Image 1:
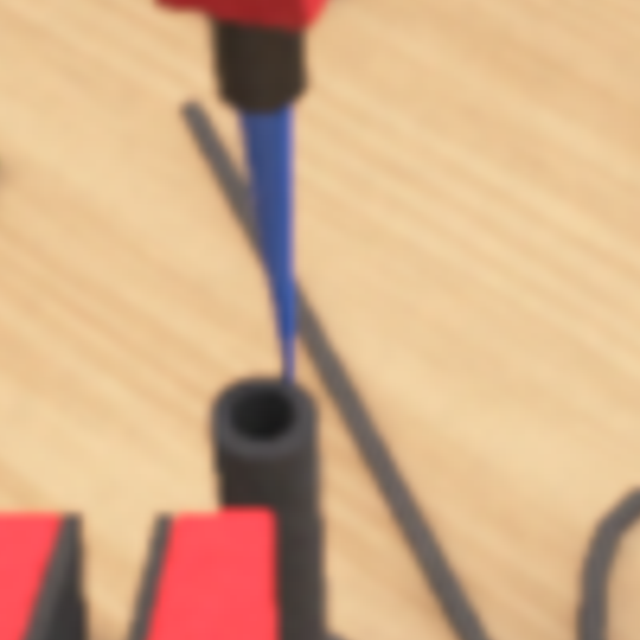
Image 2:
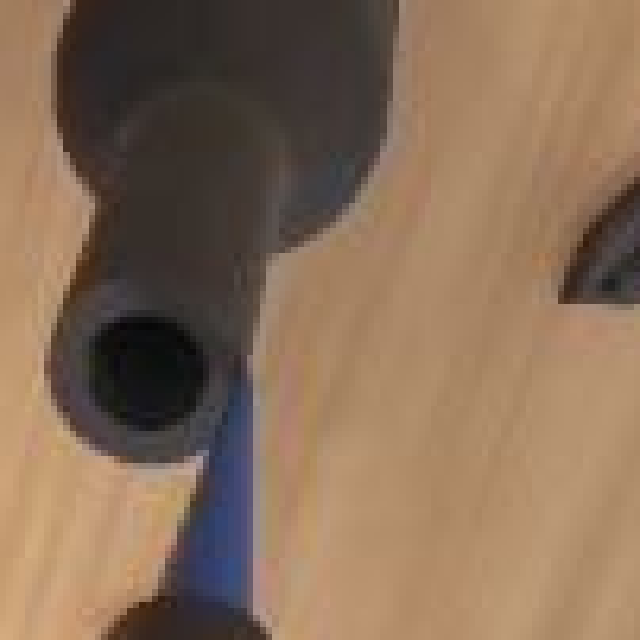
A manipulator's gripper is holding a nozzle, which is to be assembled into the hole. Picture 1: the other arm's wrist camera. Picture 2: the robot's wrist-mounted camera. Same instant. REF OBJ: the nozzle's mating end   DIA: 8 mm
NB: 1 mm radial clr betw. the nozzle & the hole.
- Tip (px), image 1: (289, 377)
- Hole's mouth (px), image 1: (263, 415)
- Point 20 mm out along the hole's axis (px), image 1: (255, 319)
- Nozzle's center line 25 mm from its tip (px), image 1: (277, 254)
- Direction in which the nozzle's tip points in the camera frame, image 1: [0.03, 0.59, 0.81]
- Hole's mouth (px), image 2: (146, 372)
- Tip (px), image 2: (244, 382)
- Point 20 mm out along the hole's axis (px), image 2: (119, 470)
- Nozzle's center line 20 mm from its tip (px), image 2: (227, 474)
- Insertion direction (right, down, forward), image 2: [0.00, -0.53, 0.85]
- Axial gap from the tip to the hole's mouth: 0 mm
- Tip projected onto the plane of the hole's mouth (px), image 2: (244, 382)
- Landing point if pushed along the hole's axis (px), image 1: (289, 377)
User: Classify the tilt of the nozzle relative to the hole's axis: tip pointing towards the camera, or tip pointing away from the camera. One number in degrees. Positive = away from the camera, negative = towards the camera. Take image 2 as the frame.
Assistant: 2
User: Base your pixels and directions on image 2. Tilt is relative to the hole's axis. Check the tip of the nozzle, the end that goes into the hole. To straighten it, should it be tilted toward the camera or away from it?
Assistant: Toward the camera
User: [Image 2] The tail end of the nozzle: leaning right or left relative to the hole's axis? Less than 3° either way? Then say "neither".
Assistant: neither
